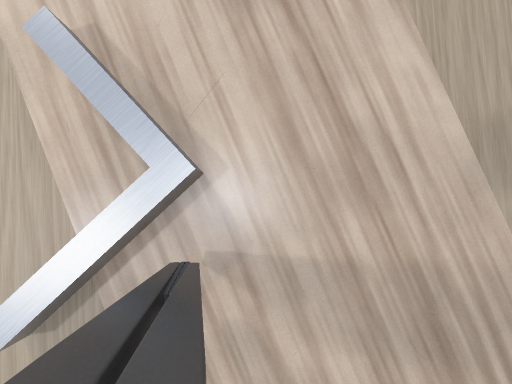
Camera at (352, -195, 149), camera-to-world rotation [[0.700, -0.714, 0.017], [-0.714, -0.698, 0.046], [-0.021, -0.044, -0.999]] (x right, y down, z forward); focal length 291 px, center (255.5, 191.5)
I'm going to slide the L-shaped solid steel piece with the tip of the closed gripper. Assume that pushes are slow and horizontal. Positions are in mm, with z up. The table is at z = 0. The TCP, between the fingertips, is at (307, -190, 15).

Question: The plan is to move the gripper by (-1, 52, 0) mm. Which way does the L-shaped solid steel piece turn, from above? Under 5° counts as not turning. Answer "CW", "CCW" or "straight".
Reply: straight

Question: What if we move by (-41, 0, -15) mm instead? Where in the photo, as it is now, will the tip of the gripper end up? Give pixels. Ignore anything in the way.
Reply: (136, 319)
